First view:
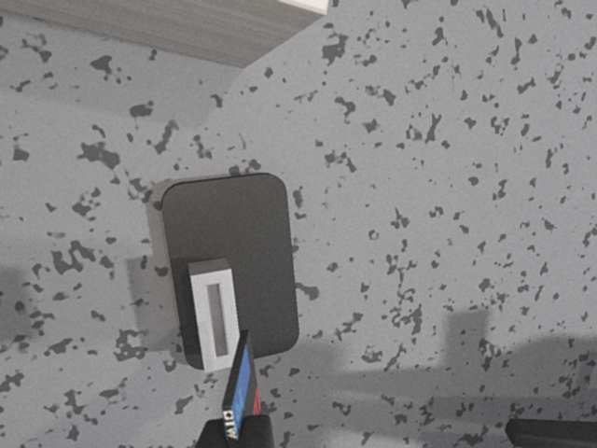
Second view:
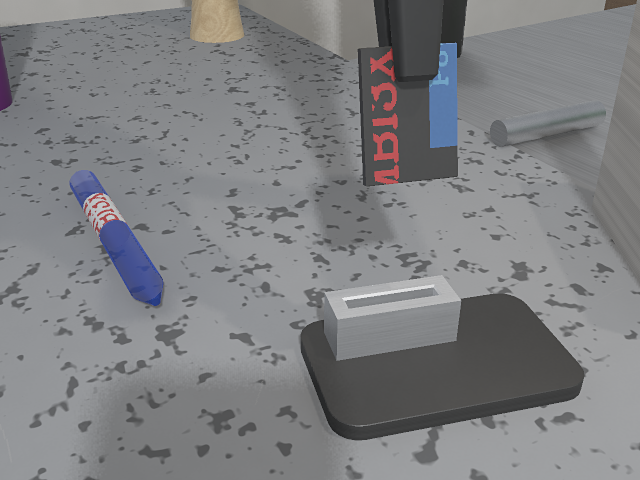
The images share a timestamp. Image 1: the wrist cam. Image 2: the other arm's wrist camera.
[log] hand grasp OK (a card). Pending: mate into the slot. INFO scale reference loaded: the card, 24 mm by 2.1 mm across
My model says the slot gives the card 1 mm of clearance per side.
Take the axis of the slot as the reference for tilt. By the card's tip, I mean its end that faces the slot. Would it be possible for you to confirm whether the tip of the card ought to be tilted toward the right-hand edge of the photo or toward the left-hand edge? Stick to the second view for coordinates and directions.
It ought to be tilted toward the left-hand edge.

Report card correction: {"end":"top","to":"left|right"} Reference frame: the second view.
{"end":"top","to":"right"}

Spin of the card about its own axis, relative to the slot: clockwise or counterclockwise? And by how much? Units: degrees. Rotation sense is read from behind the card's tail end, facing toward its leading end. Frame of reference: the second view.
counterclockwise, 2 degrees

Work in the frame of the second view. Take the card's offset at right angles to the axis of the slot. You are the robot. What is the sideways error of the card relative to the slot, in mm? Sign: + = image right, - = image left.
+2.7 mm

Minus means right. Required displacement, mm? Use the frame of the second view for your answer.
2.7 mm

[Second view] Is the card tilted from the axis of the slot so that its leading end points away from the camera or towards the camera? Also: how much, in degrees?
towards, 16 degrees

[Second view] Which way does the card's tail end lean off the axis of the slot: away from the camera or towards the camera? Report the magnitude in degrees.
away, 16 degrees

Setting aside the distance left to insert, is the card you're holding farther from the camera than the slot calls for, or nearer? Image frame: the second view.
Nearer

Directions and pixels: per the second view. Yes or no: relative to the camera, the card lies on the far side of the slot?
No
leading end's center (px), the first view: (251, 371)
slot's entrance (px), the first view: (217, 321)
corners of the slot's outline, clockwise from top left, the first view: (206, 286), (219, 284), (228, 355), (216, 358)
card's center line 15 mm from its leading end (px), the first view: (245, 407)
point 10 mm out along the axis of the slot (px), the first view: (221, 334)
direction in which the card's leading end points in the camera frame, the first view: [-0.01, -0.22, 0.97]
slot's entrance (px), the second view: (392, 296)
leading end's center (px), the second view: (411, 181)
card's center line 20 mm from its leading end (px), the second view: (409, 97)
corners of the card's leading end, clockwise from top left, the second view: (363, 185), (454, 175), (457, 176), (366, 186)
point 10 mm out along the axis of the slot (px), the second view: (394, 265)
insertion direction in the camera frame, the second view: [0.00, 0.86, 0.50]
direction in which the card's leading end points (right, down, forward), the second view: [0.06, 0.97, 0.24]
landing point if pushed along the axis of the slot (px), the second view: (401, 304)
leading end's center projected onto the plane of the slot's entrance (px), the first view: (230, 316)
